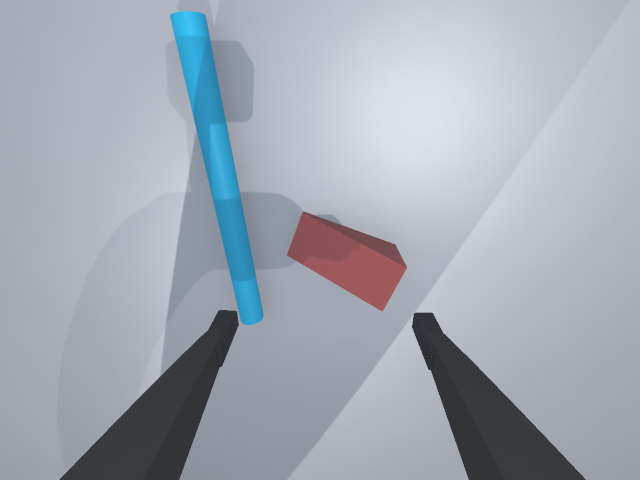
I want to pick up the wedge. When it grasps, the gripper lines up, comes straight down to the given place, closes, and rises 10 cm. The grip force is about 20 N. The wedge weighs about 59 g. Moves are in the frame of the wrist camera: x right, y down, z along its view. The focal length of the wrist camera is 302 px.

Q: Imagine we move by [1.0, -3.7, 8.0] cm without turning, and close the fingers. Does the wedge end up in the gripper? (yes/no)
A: no

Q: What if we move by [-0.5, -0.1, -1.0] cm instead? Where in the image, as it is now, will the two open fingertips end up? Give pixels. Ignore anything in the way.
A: [220, 321] and [407, 324]

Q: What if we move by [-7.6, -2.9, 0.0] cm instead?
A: [73, 255] and [245, 256]

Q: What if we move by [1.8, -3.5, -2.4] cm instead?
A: [268, 243] and [479, 245]

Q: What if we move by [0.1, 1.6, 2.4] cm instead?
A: [252, 335] and [401, 337]

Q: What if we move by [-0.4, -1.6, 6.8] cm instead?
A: [259, 269] and [376, 270]

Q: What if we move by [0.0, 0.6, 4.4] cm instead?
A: [257, 310] and [390, 311]

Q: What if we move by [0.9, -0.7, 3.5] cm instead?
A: [269, 290] and [408, 291]

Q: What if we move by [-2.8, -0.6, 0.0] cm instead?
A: [176, 305] and [350, 306]
